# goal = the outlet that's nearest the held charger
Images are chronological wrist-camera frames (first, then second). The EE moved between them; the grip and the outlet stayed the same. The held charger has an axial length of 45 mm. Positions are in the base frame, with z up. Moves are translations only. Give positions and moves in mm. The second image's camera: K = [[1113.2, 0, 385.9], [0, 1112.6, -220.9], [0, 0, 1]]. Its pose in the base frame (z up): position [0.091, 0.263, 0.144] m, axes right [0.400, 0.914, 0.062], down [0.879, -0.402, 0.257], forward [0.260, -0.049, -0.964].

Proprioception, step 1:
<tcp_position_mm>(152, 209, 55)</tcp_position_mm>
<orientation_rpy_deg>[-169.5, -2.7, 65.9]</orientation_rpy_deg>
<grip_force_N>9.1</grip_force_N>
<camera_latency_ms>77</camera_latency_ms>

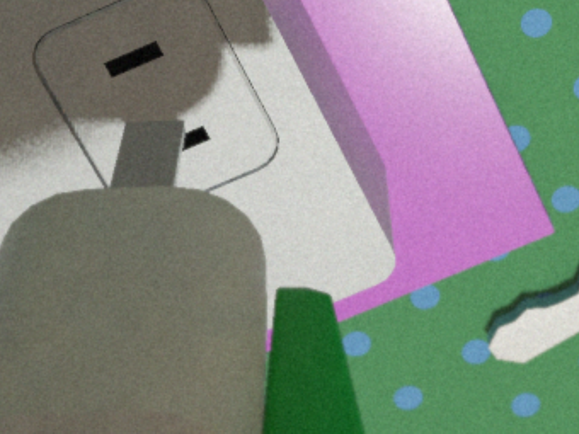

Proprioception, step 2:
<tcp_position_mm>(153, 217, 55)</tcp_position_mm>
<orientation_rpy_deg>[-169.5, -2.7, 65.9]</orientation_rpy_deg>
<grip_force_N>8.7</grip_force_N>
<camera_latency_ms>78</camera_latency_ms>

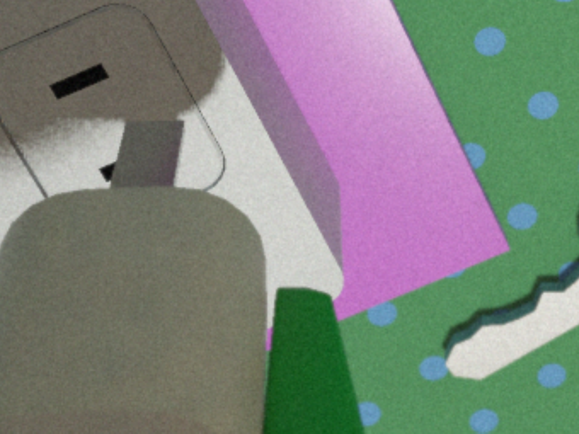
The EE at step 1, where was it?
(152, 209, 55)
